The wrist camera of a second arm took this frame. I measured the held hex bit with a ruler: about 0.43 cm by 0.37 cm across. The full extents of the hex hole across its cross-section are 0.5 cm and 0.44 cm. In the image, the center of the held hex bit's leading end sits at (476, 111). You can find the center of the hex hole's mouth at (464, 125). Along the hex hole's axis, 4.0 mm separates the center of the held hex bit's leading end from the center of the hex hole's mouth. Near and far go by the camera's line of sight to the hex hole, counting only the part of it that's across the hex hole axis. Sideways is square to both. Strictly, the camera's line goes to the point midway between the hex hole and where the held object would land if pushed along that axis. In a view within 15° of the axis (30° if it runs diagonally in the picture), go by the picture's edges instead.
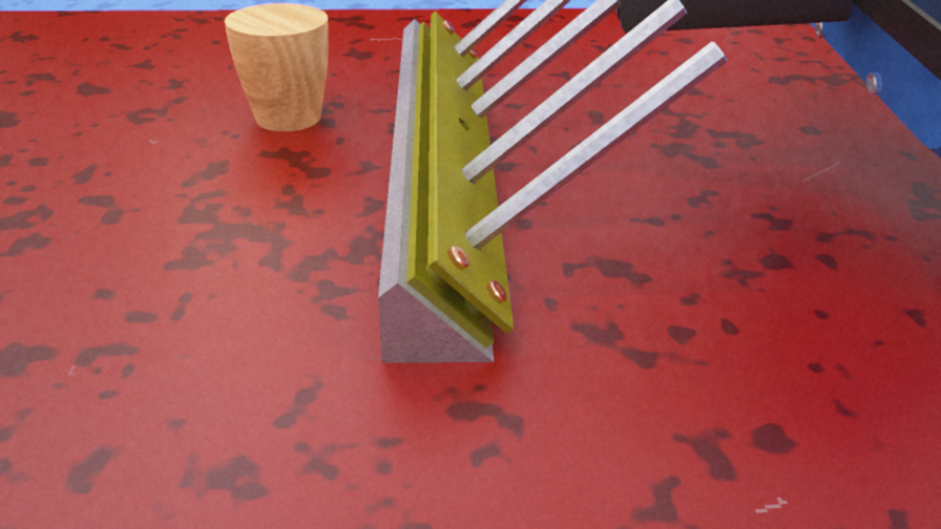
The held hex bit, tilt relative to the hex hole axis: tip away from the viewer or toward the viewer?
Away

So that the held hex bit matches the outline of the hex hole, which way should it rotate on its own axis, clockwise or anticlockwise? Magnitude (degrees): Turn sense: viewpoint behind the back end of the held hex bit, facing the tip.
Hard to tell from this view: somewhere between 11° clockwise and 18° anticlockwise. A closer look or another angle would help.

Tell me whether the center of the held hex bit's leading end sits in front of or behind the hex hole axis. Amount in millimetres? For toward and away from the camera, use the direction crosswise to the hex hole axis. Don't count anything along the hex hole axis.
Behind, 1.9 mm
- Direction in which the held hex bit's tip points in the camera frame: [-0.74, 0.53, 0.41]
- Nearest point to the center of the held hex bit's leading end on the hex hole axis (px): (476, 115)
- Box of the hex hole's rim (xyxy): [458, 117, 470, 132]
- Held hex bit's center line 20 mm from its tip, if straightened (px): (538, 59)
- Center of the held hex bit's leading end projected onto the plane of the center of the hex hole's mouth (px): (464, 121)
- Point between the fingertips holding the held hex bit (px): (617, 2)

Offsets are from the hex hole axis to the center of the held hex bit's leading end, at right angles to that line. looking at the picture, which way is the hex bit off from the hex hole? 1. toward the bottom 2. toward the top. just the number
2

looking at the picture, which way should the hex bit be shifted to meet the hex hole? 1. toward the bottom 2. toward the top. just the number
1

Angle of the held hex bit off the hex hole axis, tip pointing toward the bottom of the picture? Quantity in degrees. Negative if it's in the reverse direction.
-1
